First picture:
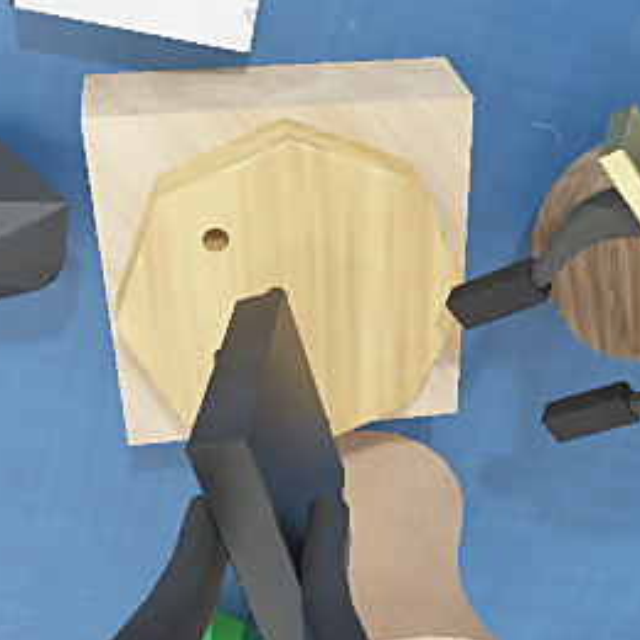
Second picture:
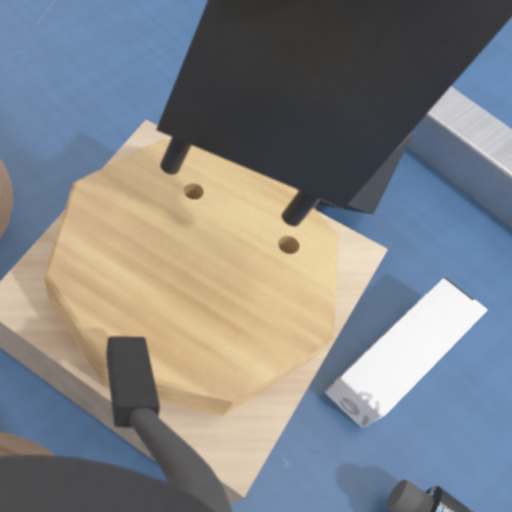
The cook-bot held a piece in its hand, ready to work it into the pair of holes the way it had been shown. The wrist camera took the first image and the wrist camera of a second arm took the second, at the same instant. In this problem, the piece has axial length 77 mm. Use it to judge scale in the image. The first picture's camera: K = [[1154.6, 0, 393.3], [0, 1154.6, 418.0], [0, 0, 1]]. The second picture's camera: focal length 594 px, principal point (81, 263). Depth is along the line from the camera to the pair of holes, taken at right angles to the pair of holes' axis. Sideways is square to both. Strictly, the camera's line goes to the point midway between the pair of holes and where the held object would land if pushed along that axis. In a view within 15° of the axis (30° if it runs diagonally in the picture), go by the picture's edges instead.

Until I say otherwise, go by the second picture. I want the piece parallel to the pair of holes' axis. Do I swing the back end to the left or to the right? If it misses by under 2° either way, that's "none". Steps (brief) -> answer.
Tip at (229, 194)
50 mm back along its center line: (336, 17)
If it were straight, that would be at (285, 30)
The difference has a component of 43.6 px to the right
At about 5.72 px/mm, that's 43.6 / 5.72 = 7.6 mm
Its back end leans asin(7.6 / 50) = 9° that way, so its tip points to the left
Final answer: Left
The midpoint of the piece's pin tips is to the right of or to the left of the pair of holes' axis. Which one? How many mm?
Left, 4.9 mm
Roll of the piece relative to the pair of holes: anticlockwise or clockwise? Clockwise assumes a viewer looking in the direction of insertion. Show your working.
Across its tip, its midline runs from (159, 164) to (299, 223)
Matched to the pair of holes, that would run from (167, 153) to (294, 236)
So it's rolled about 15° anticlockwise
Final answer: Anticlockwise
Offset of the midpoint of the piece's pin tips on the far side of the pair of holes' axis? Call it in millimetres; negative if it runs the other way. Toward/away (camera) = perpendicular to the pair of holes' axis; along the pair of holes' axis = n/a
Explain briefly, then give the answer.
The second picture: tip at (229, 194), pair of holes at (239, 217)
The first picture: tip at (298, 361), pair of holes at (220, 300)
Let g be the gap along the axis, d the offset away from the second picture's camera, and s the offset to the right in the second picture
s ≈ -4.9 mm
In the second picture it looks 4.5 mm out along the axis: 0.58 g + 0.82 d + 0.02 s = 4.5
In the first picture it looks 15.4 mm across the axis (right is positive): -0.98 d - 0.17 s = 15.4
Solving: g = 28.9 mm, d = -14.9 mm
Final answer: -14.9
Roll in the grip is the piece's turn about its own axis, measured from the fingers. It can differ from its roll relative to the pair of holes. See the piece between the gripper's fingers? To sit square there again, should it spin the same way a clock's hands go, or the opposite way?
It should spin the same way as a clock's hands, by 15°.
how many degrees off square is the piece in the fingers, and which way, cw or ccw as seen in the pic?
15° ccw
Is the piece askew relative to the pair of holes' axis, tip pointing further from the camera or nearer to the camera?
Nearer
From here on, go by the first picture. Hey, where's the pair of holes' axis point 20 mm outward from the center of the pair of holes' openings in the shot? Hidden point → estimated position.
(226, 342)
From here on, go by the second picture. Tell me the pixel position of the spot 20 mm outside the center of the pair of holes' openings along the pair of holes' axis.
(255, 177)
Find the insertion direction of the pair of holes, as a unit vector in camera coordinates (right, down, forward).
[0.02, 0.48, 0.88]
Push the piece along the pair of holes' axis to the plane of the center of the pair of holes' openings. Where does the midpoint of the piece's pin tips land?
(209, 250)
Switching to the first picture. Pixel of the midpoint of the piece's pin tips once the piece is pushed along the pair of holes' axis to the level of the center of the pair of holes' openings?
(284, 300)
